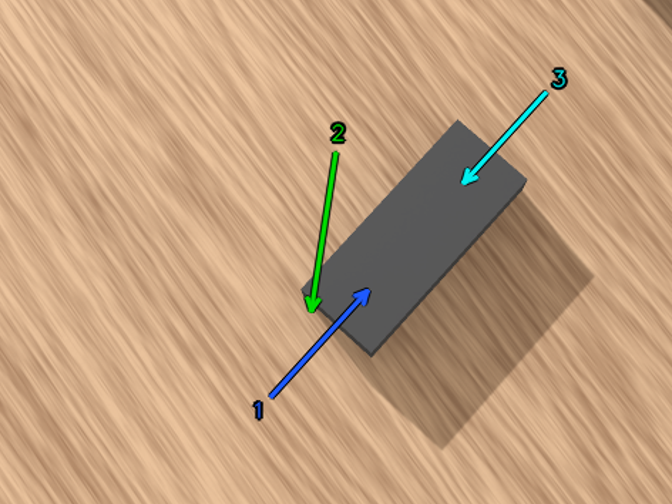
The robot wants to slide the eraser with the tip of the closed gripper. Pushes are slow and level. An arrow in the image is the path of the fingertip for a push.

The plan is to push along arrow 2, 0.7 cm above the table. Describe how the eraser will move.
It slides, and turns counterclockwise by about 15° (seen from above).
